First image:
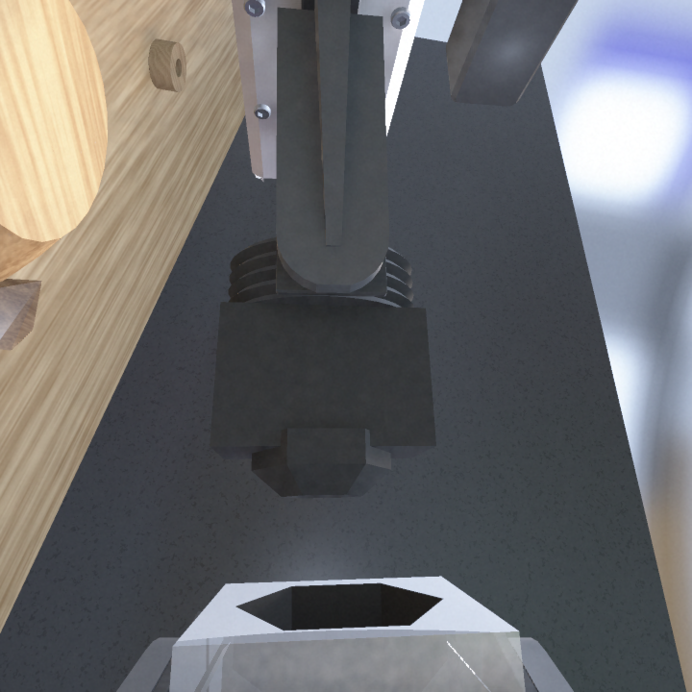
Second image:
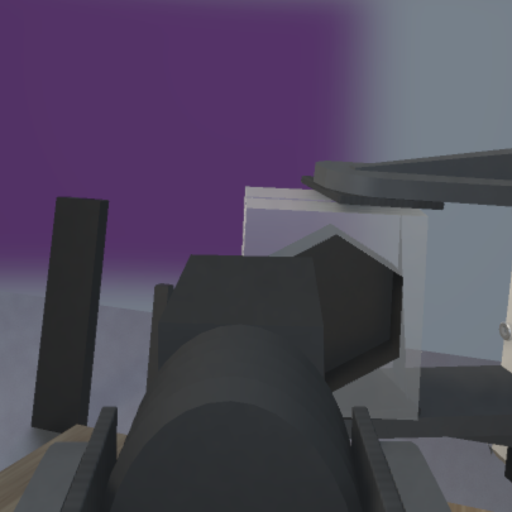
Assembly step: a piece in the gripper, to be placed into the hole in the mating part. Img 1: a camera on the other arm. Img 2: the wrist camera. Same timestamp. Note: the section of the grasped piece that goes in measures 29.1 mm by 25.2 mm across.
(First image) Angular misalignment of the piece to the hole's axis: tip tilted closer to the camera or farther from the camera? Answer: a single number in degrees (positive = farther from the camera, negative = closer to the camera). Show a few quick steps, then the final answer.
If it were straight, the piece would be seen about 89° from end-on
It's seen about 92° from end-on
Its rear end leans 92 - 89 = 3° farther from the camera, so its tip points closer to the camera
Final answer: -3
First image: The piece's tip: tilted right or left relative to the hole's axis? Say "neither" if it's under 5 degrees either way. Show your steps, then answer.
Tip at [322, 496]
30 mm back along its center line: [322, 356]
If it were straight, that would be at [321, 354]
The difference has a component of 0.7 px right
At about 4.5 px/mm, that's 0.7 / 4.5 = 0.2 mm
Its rear end leans asin(0.2 / 30) = 0° that way
Final answer: neither
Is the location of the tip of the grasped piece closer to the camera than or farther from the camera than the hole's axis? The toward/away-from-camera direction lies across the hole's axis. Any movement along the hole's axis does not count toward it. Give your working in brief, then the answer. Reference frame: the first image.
The first image: tip at [322, 496], hole at [341, 602]
The second image: tip at [252, 358], hole at [332, 314]
Let g be the gap along the axis, d the offset away from the first image's camera, and s the offset to the right in the first image
s ≈ -3.2 mm
In the first image it looks 19.2 mm out along the axis: 0.98 g + 0.21 d = 19.2
In the second image it looks -16.7 mm across the axis (right is positive): -0.91 d + 0.42 s = -16.7
Solving: g = 16.0 mm, d = 16.9 mm
Final answer: Farther
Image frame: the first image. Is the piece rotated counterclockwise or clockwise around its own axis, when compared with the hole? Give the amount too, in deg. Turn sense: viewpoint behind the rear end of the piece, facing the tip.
2 degrees counterclockwise
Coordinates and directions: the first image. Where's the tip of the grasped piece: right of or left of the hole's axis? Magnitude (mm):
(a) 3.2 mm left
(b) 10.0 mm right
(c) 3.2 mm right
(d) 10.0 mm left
a
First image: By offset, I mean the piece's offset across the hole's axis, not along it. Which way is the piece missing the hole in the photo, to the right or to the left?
It's missing it to the left.
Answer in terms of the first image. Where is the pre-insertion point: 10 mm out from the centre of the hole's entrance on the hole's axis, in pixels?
[340, 536]
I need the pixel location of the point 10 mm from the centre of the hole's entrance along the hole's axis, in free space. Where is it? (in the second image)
[339, 334]
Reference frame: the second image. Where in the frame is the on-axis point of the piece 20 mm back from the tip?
[246, 417]
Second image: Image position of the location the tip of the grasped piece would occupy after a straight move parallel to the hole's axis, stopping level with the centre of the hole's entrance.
[250, 322]
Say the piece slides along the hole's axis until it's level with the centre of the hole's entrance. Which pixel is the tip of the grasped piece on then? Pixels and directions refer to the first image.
[322, 582]
